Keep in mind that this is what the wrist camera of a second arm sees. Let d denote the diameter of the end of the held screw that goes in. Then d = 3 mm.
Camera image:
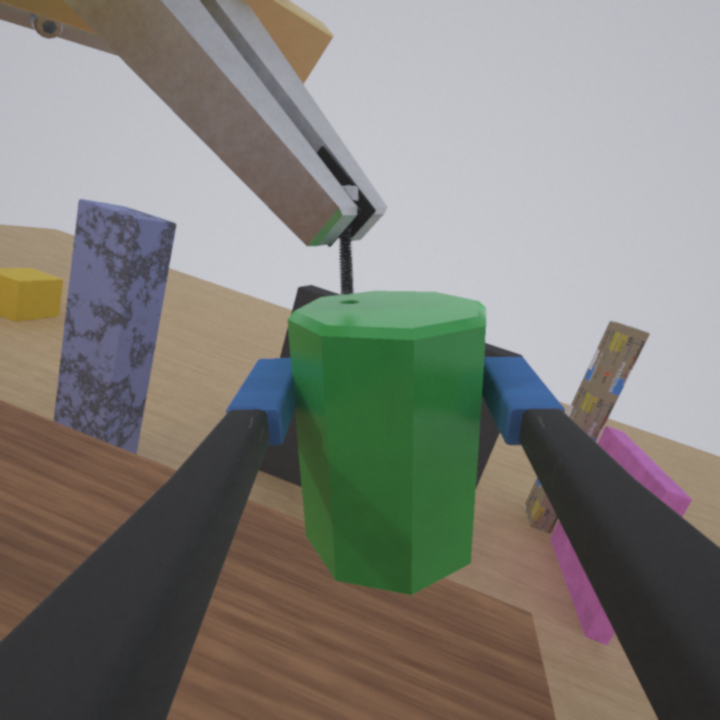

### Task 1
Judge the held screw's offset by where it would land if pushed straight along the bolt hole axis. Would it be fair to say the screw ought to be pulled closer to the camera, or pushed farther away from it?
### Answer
pushed
